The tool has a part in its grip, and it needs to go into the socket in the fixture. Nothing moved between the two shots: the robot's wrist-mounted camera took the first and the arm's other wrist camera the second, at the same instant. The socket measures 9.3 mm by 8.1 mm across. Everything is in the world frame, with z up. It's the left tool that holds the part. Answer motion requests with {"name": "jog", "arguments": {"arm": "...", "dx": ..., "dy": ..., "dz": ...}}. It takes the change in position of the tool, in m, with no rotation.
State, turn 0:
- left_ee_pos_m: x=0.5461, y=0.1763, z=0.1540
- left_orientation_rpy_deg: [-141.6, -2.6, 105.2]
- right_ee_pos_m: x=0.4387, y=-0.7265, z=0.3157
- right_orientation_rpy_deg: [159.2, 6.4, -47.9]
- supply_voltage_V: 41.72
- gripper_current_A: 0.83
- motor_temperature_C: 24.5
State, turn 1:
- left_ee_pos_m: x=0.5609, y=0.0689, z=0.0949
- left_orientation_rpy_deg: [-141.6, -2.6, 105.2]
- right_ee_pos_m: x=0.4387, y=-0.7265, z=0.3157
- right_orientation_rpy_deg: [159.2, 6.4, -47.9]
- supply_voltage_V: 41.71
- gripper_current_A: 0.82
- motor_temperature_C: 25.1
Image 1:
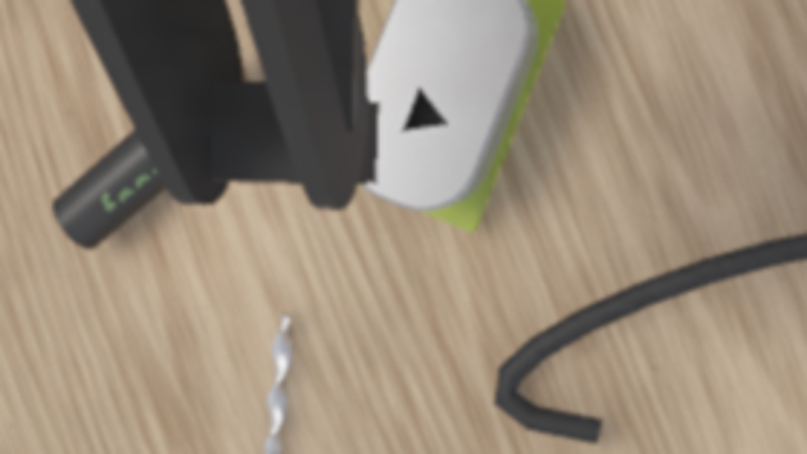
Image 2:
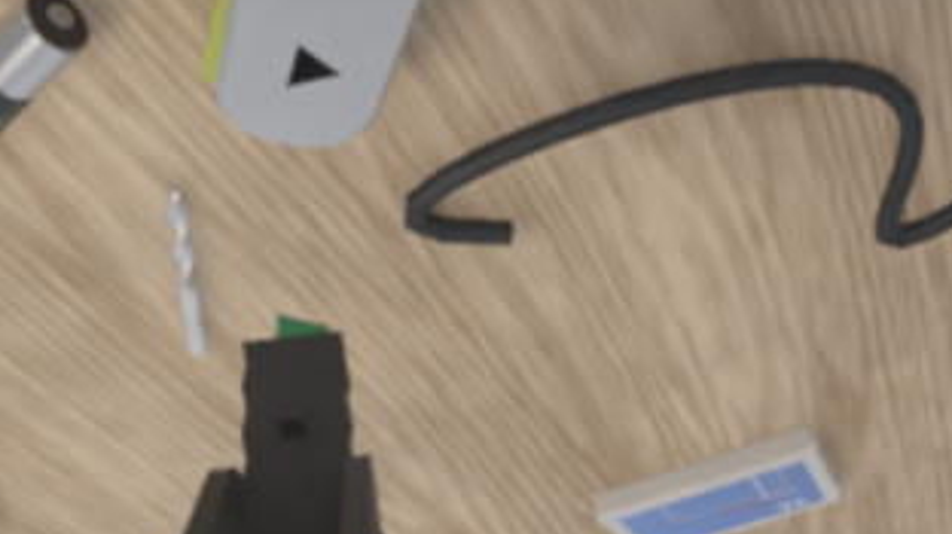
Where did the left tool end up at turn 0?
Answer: x=0.5461, y=0.1763, z=0.1540

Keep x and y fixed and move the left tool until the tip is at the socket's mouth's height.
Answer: {"name": "jog", "arguments": {"arm": "left", "dx": 0.0000, "dy": 0.0000, "dz": -0.0466}}

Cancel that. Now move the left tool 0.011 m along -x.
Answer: {"name": "jog", "arguments": {"arm": "left", "dx": -0.0110, "dy": 0.0000, "dz": 0.0000}}
